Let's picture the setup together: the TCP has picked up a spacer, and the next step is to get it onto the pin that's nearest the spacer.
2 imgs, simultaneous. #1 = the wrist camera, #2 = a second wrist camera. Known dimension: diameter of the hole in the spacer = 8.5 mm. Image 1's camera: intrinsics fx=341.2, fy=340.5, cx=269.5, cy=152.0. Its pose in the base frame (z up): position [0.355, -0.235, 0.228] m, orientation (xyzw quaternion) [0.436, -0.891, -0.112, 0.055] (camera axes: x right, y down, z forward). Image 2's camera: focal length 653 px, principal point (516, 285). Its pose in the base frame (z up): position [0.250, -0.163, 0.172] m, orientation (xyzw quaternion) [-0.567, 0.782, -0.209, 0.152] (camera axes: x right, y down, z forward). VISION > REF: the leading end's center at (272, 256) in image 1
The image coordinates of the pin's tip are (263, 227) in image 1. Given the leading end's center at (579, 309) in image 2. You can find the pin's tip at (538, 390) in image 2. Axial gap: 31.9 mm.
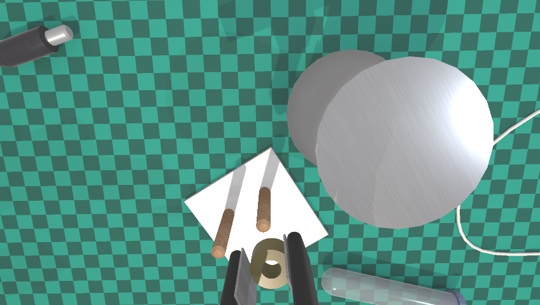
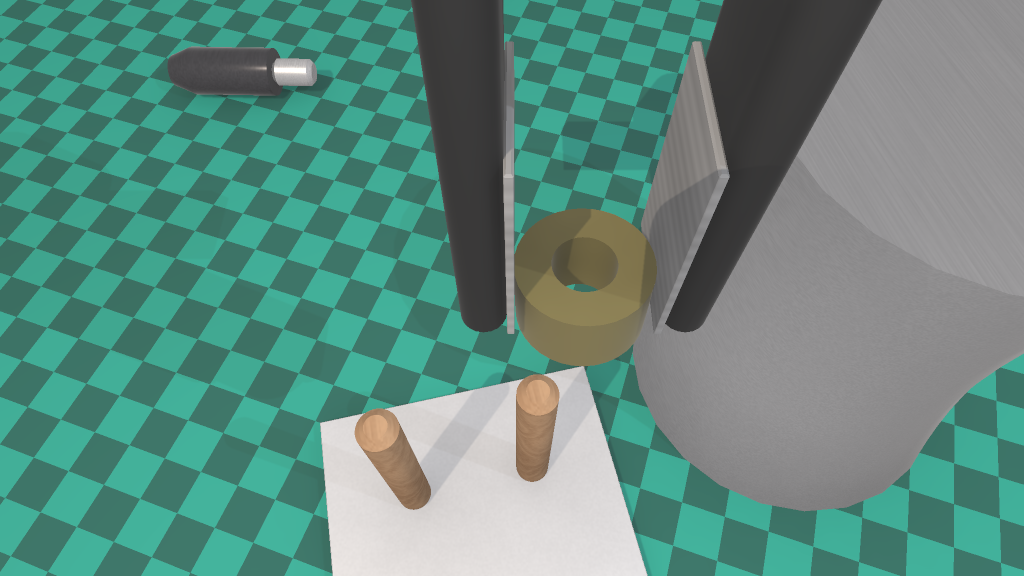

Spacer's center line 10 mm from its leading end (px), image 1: (271, 268)
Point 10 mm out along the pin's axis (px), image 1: (262, 236)
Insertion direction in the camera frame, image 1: [0.00, -0.25, 0.97]
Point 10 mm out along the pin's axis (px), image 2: (539, 369)
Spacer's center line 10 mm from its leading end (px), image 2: (584, 269)
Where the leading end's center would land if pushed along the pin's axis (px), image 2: (565, 390)
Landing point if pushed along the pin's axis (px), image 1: (271, 224)
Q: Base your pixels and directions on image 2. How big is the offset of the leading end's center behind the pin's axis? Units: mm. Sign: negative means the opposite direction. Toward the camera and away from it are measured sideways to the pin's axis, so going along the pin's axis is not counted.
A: 0.9
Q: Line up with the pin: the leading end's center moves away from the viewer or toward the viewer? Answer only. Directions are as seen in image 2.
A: Toward
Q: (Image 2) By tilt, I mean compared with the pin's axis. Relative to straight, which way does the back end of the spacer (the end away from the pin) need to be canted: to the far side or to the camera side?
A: Camera side
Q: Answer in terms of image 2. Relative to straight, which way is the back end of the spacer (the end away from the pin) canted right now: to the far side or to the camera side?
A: Far side
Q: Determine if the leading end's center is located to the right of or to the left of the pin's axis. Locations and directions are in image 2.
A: Right
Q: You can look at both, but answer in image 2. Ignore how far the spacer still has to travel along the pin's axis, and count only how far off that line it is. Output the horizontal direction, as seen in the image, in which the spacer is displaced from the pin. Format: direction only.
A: right
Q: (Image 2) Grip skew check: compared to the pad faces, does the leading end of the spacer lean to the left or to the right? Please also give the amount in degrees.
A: Right, 1°
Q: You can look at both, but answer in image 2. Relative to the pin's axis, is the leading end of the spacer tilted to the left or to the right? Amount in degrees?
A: Right, 2°
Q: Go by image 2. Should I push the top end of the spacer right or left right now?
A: Right
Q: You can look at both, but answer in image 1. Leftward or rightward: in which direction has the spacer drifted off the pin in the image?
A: Rightward
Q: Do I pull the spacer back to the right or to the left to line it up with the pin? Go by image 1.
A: left
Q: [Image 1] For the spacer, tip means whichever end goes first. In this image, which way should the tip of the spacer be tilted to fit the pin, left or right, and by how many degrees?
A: Left, 2 degrees
